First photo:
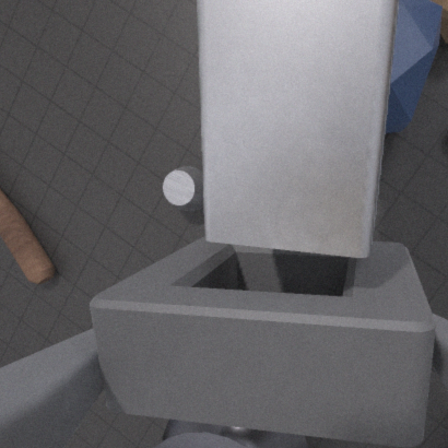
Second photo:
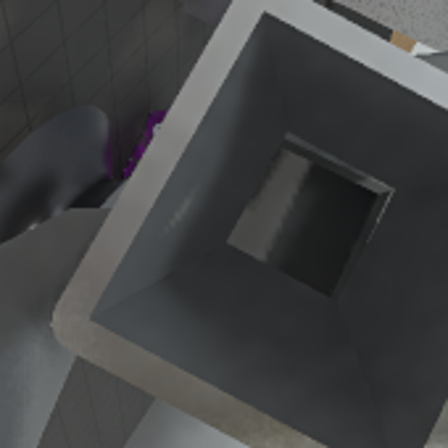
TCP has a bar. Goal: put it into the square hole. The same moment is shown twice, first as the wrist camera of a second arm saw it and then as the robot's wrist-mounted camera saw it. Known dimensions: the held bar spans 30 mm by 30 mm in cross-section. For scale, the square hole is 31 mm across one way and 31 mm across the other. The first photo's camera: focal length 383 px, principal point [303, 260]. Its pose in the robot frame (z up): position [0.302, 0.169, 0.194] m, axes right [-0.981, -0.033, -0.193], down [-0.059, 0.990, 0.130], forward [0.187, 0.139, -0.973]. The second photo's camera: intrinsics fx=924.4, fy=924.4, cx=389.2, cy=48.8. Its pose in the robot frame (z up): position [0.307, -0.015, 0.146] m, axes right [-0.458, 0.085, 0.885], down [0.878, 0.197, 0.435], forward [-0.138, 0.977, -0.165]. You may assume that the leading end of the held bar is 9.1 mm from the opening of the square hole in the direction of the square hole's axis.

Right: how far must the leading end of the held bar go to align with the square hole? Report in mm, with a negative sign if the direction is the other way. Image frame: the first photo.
-4.8
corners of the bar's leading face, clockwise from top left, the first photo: [200, 240], [255, 210], [375, 221], [369, 259]
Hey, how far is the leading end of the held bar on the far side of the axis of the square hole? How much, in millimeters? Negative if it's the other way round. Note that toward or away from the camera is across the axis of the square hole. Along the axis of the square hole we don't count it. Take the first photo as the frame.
-5.5
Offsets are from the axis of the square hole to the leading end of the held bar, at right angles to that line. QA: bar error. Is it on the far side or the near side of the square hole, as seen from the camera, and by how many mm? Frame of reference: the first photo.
Near side, 5.5 mm
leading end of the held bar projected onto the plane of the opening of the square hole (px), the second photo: [313, 213]
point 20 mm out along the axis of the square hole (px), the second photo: [275, 236]
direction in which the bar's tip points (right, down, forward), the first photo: [-0.05, 0.95, 0.32]
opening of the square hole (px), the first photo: [278, 264]
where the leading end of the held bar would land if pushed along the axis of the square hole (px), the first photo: [300, 271]
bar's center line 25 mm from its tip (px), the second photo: [313, 217]
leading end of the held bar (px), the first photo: [300, 229]
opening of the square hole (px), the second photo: [282, 229]
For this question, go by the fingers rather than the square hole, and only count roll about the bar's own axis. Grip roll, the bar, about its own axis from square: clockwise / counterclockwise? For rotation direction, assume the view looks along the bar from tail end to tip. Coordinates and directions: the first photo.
clockwise
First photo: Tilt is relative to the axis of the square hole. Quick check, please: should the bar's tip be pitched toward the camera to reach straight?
Yes
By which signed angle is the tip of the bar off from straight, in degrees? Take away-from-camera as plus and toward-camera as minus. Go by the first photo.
+2°
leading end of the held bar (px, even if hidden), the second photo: [311, 215]
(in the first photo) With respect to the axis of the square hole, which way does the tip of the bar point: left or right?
left
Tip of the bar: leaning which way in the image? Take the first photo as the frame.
Left
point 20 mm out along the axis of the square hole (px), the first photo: [276, 174]
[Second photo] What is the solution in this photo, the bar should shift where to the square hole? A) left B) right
A
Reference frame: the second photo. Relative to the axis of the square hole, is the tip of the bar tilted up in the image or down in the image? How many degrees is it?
2 degrees down
